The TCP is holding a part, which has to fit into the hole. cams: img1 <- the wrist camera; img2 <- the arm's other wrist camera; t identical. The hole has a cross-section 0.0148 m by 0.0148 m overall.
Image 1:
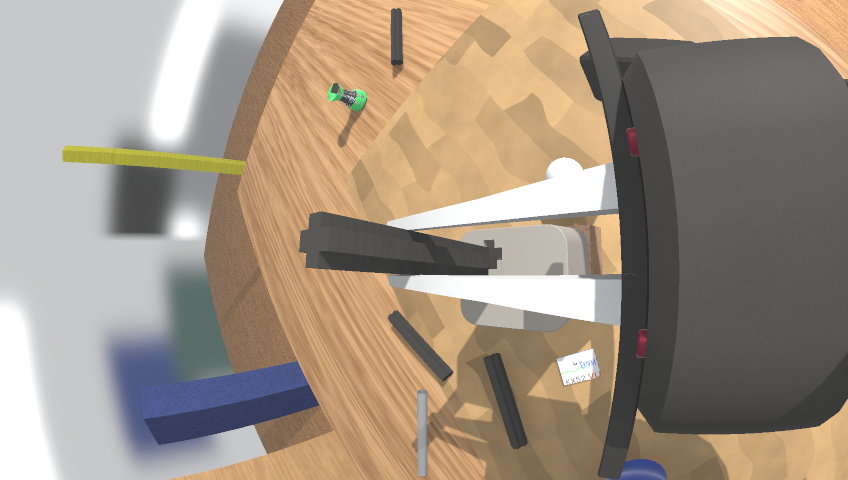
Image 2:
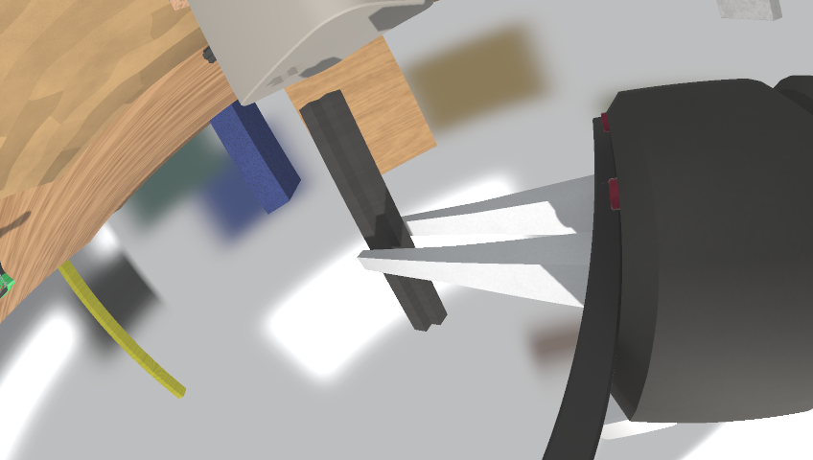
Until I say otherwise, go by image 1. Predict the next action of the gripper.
Swing the part's back end 6° down in the image and 2° farther from the camera, pivoting on its tip. Shift the part 4.1 mm up in the image and 3.6 mm farther from the camera. Then slide it straight in.
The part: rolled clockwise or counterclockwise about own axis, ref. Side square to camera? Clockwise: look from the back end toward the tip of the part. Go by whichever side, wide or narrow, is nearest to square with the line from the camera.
counterclockwise
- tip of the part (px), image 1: (483, 262)
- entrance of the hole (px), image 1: (489, 254)
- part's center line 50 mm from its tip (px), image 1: (415, 254)
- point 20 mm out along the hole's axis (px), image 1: (468, 255)
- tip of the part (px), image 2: (320, 100)
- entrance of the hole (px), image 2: (286, 75)
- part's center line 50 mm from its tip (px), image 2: (385, 232)
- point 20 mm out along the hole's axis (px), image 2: (316, 126)
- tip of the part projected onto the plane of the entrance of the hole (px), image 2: (301, 66)
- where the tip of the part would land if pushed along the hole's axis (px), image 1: (496, 261)
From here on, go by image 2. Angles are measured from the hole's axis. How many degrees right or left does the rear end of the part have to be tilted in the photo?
4° right.
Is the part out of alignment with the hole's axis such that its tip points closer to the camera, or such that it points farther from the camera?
farther
